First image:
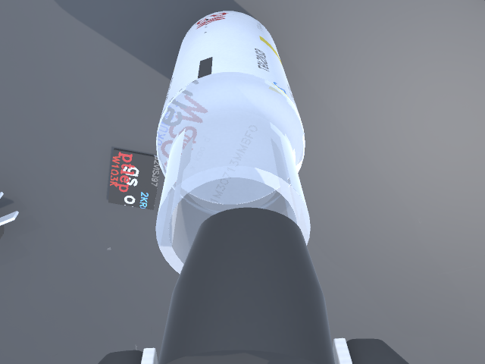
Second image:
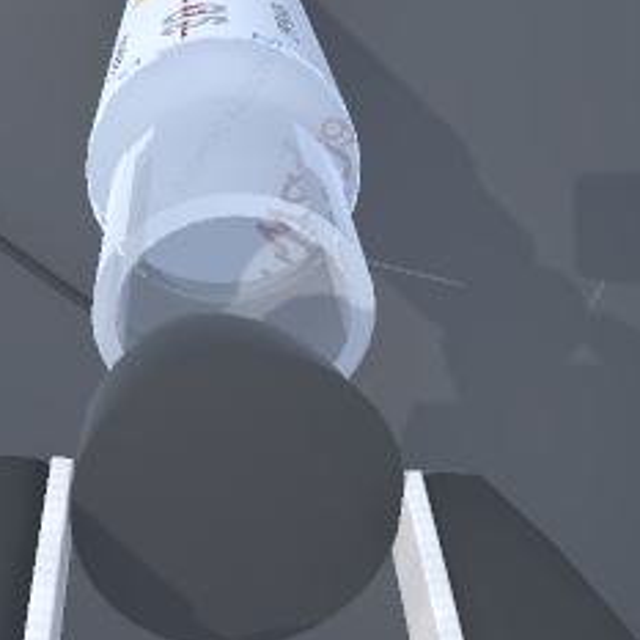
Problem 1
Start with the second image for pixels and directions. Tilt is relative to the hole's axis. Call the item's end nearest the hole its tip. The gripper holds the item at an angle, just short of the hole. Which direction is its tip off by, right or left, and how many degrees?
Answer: Left, 6 degrees
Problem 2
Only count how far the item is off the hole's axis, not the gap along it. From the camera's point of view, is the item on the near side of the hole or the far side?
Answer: The far side.
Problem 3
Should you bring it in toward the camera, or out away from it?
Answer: In toward the camera
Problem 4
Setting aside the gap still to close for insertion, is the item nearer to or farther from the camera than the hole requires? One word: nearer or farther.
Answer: farther
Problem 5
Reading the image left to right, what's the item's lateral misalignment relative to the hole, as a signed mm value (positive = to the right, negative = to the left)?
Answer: -3.9 mm
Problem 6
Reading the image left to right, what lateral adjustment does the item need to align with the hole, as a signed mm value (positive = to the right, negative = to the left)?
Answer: +3.9 mm
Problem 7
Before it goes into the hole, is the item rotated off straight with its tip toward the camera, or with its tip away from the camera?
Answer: It's rotated with its tip away from the camera.
